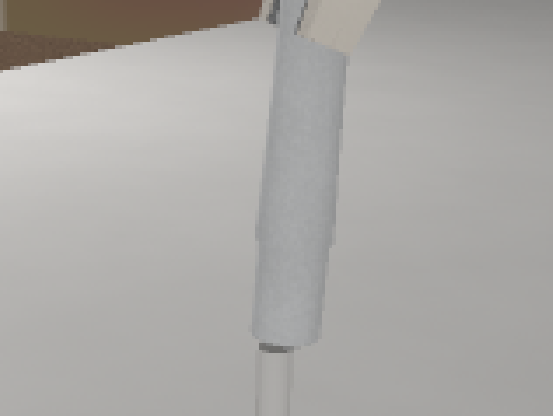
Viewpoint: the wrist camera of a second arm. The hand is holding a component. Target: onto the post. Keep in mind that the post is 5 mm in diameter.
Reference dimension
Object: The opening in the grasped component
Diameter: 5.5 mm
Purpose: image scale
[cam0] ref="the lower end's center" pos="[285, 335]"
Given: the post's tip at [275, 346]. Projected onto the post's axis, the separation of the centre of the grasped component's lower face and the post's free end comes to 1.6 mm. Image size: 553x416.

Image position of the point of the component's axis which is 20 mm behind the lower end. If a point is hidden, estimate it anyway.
[298, 199]
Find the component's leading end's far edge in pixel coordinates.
[285, 323]
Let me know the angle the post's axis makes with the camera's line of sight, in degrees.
68
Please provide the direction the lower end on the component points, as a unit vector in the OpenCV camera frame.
[-0.08, 0.93, 0.37]
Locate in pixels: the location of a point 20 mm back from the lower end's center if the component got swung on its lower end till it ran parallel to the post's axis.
[291, 199]
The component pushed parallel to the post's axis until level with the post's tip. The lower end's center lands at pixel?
[284, 345]
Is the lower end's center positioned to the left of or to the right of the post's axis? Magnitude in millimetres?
1.3 mm right
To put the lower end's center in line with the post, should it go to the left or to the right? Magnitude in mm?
1.3 mm left
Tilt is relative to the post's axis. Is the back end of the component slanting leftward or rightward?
It slants rightward.
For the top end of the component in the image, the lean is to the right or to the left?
right
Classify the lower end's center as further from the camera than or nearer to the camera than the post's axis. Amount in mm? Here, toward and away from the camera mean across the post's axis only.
0.5 mm further
